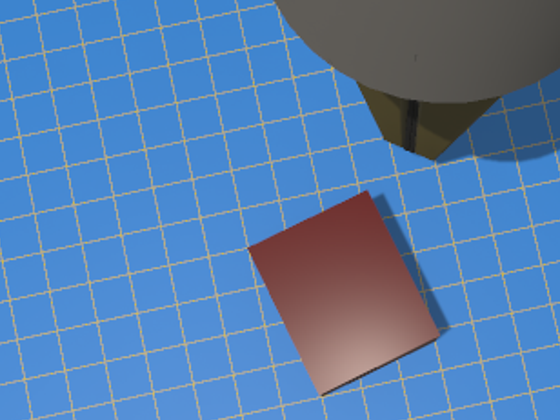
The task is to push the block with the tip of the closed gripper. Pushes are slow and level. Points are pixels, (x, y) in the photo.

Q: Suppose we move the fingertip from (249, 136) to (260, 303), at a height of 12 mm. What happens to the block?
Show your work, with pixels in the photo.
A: In the photo, it goes mostly down.
The center of mass is at (344, 296).
The push's line passes left of the center of mass.
Pushing down, left of the center of mass, turns it counterclockwise.
Answer: It slides, and turns counterclockwise by about 40° (seen from above).
